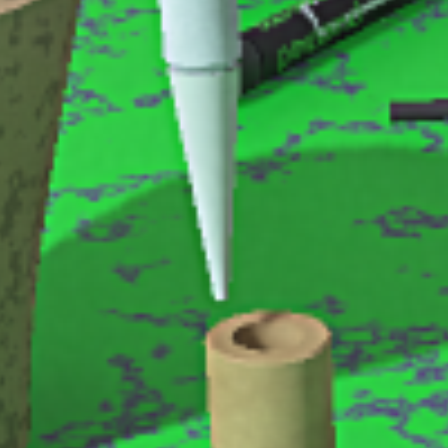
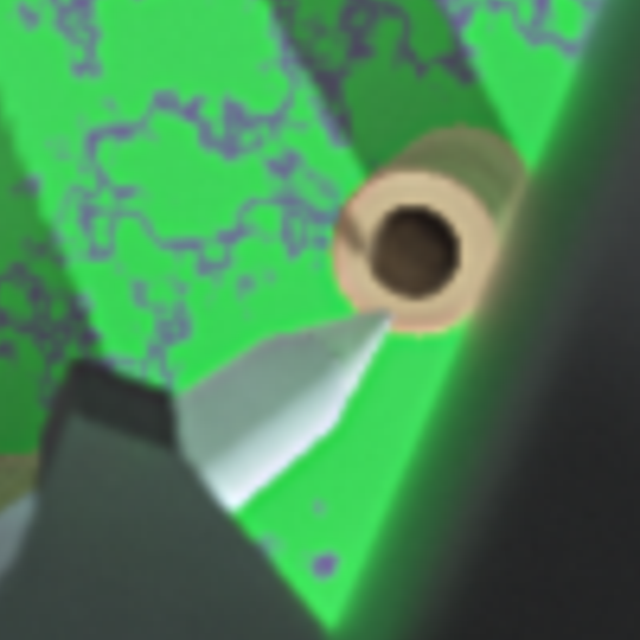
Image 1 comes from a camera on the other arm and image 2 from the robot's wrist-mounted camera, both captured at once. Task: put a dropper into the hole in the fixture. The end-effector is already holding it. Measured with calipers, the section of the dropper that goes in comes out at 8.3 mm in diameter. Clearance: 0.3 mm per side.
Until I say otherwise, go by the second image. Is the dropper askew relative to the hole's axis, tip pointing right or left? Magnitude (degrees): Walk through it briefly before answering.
Tip at [383, 316]
30 mm back along its center line: [281, 393]
If it were straight, that would be at [315, 392]
The difference has a component of 33.5 px left
At about 12.54 px/mm, that's 33.5 / 12.54 = 2.7 mm
Its tail end leans asin(2.7 / 30) = 5° that way, so its tip points right
Answer: right, 5 degrees
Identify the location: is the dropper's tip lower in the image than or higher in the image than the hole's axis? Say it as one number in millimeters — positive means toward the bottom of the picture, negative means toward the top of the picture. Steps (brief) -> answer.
Tip at [383, 316], hole at [413, 251]
Gap along the axis ≈ 4.4 mm
Pushed straight in, it lands at [392, 307]
Its miss has a component of 56.2 px toward the bottom of the picture
Scale that way ≈ 10.86 px/mm
Offset = 56.2 / 10.86 = 5.2 mm
Answer: +5.2
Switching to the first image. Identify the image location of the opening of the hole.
[268, 335]
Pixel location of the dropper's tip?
[221, 297]
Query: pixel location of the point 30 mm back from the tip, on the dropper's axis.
[201, 35]
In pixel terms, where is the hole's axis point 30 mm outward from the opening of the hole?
[255, 82]
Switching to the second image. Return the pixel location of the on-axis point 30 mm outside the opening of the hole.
[350, 317]
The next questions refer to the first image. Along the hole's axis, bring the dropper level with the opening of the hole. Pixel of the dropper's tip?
[224, 333]
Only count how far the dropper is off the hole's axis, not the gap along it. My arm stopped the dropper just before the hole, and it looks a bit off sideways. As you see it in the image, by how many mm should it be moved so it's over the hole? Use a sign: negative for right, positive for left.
-5.3 mm
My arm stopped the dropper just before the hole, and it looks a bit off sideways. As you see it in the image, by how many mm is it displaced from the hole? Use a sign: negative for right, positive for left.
+5.3 mm
